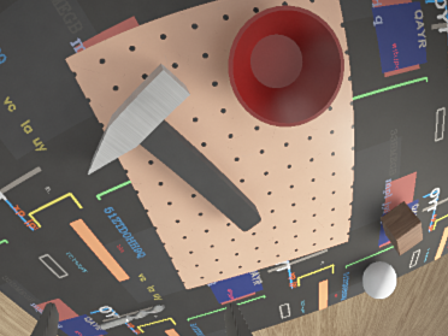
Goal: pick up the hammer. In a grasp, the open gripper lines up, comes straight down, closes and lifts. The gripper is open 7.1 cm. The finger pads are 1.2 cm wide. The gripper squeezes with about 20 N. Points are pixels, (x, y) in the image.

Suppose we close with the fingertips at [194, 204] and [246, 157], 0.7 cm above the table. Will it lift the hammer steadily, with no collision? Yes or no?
No
